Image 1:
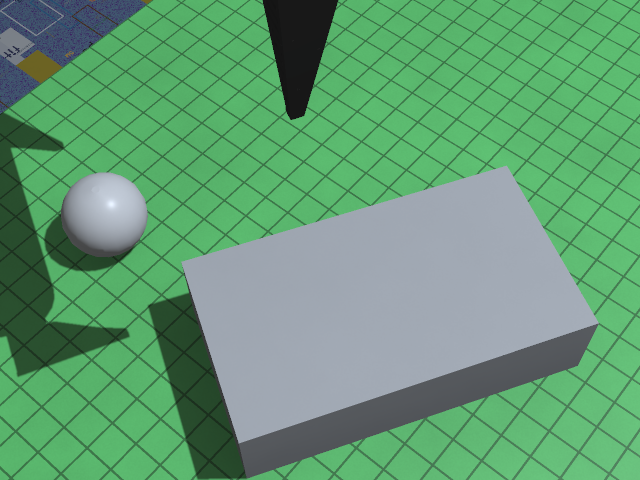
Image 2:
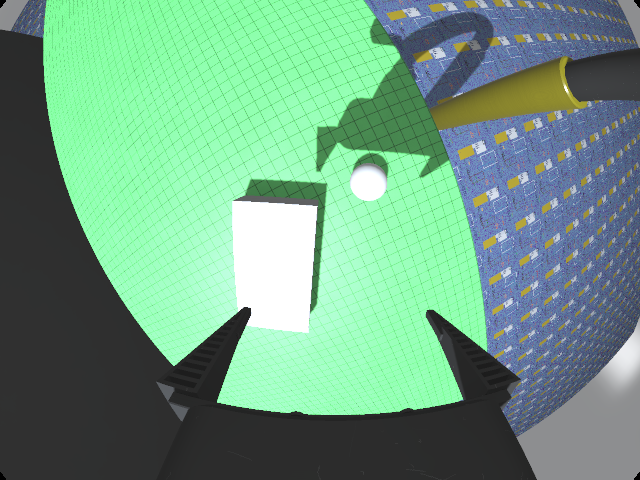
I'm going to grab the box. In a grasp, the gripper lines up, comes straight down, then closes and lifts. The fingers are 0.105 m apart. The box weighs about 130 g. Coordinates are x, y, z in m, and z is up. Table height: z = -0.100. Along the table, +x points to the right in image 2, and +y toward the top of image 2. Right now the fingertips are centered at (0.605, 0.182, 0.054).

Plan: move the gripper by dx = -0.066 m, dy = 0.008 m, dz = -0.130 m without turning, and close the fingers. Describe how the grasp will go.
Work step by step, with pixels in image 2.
Open fingertips: (227, 233) and (321, 235)
Their height above the table: 0.024 m
Way in: clear.
The fingers overlap it by 0.015 m from their tips.
Width at the pads: 0.085 m
Once gripped, the pads press on it head-on.
Weight: about 130 g
Center of mass: (275, 266), 0.039 m horizontally from the middle of where it's gripped
The pads can hold that.
Answer: It's held firmly, and lifts cleanly.

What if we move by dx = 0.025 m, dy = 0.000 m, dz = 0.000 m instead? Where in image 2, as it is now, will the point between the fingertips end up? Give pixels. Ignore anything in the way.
(383, 314)

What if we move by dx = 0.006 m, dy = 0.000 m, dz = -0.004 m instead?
(350, 310)
